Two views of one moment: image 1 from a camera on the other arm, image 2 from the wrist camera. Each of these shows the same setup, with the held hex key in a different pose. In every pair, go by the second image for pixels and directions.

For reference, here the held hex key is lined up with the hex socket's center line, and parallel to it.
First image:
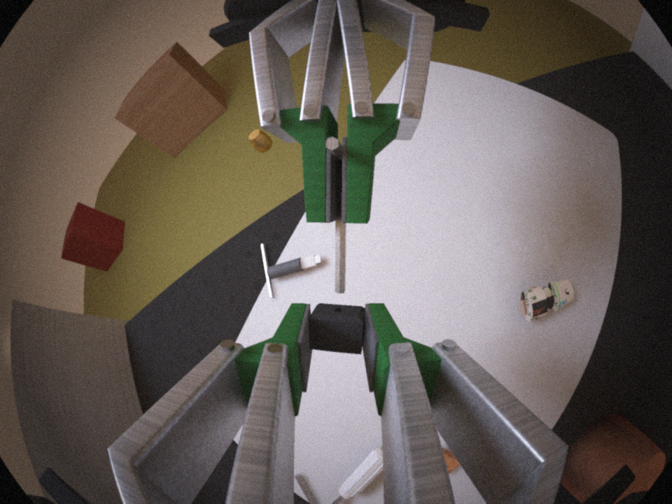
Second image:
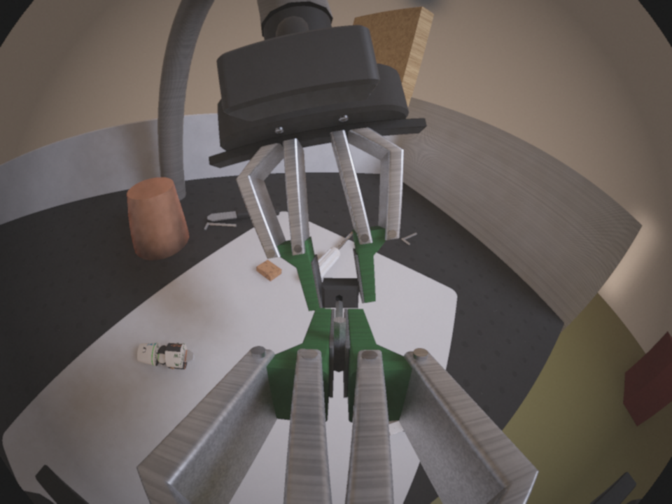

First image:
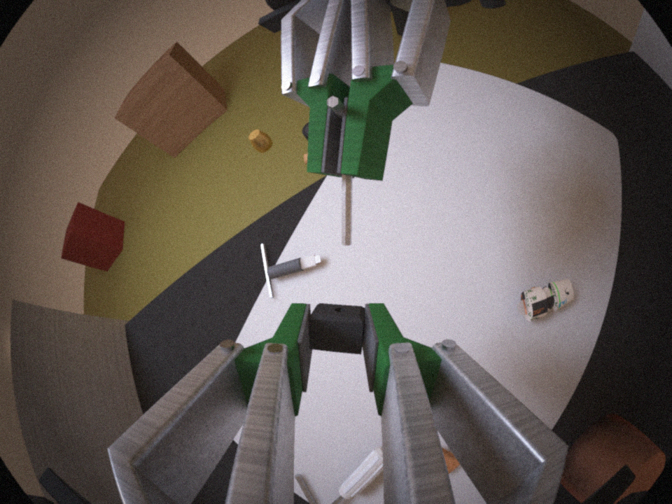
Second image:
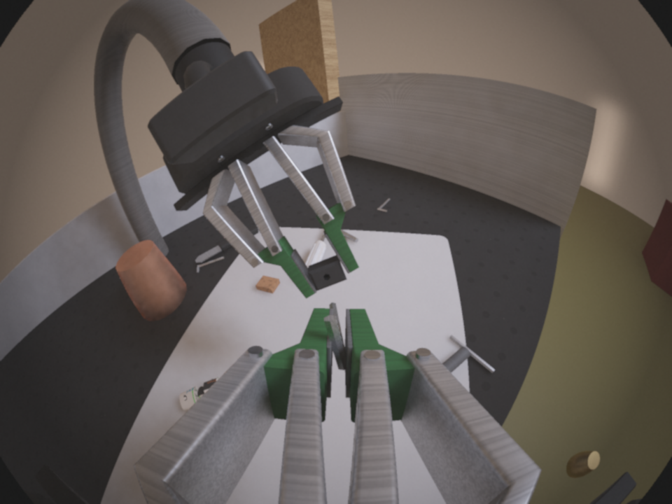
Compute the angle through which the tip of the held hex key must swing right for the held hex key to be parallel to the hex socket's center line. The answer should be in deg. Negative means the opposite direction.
-1
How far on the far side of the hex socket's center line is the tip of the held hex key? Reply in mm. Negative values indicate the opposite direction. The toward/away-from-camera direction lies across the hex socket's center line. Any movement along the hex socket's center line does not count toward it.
8
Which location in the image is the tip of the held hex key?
(332, 305)

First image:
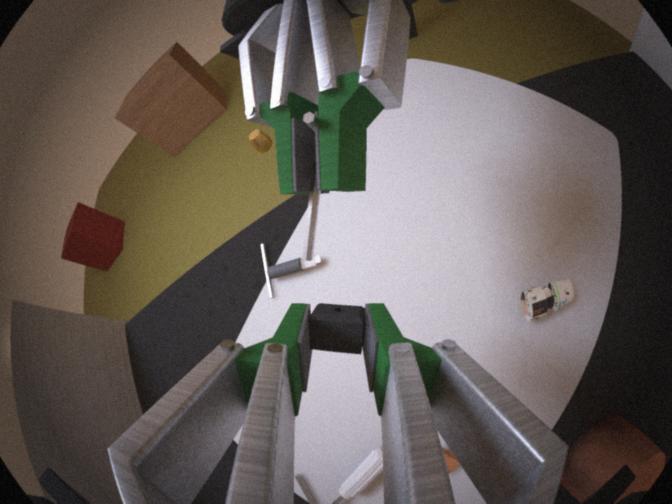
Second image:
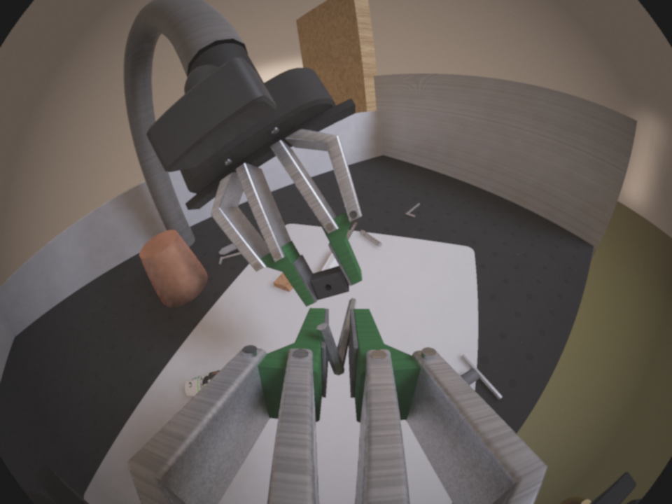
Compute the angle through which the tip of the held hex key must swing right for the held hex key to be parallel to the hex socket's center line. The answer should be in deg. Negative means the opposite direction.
-6
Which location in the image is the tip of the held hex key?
(353, 301)
